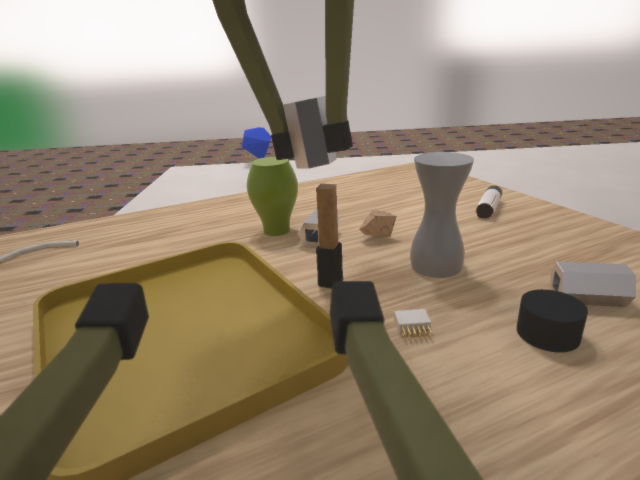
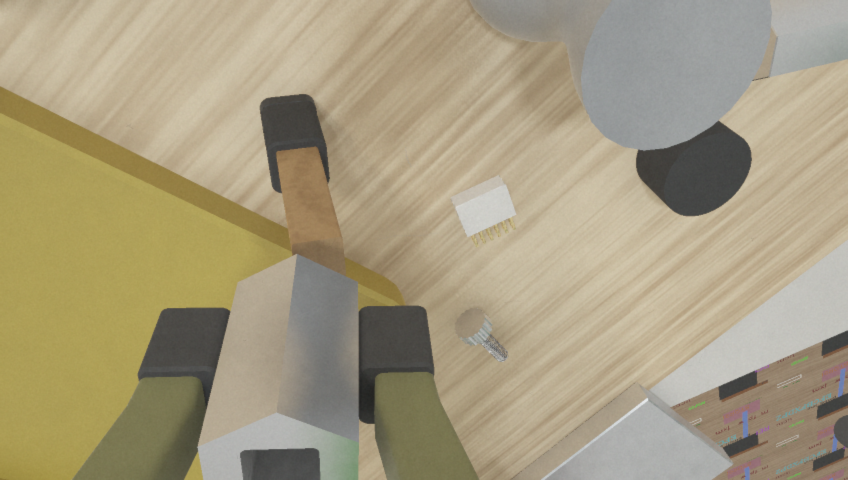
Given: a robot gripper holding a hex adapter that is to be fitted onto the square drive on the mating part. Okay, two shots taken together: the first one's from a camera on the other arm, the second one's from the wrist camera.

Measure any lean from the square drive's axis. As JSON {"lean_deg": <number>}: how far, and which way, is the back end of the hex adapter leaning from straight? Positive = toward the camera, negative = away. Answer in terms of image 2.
{"lean_deg": 3}

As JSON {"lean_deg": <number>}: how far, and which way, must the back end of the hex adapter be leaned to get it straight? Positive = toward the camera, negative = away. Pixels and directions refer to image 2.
{"lean_deg": -3}

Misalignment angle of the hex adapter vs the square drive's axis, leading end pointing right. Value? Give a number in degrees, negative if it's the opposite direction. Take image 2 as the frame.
+9

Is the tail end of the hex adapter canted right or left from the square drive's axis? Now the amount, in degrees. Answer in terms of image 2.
9 degrees left

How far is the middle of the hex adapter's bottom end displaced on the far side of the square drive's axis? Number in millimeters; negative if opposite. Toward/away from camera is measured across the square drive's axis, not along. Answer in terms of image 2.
-0.2

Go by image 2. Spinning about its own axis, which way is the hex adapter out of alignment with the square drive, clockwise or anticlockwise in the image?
It's out clockwise.

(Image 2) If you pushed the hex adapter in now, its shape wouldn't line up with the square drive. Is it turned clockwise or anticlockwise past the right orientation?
It's turned clockwise past it.

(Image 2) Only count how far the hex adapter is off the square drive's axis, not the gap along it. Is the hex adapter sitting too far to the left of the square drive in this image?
Yes

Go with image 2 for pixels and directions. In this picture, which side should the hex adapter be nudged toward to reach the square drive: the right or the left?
It should be nudged toward the right.
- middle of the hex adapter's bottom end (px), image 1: [316, 164]
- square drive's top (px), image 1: [326, 186]
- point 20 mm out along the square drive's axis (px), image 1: [324, 151]
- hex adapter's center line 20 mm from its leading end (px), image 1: [309, 127]
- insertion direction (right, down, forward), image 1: [0.05, 0.91, 0.41]
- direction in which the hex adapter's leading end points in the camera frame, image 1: [0.19, 0.93, 0.32]
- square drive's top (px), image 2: [319, 260]
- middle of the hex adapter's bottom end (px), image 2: [299, 308]
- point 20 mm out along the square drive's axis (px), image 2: [334, 332]
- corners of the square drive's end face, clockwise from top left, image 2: [290, 244], [342, 236], [346, 276], [296, 284]
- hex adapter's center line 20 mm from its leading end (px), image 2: [290, 393]
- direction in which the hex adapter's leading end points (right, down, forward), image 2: [-0.08, -0.54, 0.84]
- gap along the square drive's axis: 12.6 mm
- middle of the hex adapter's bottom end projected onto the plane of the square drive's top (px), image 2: [292, 264]
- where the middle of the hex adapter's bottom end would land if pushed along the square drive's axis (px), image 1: [318, 185]
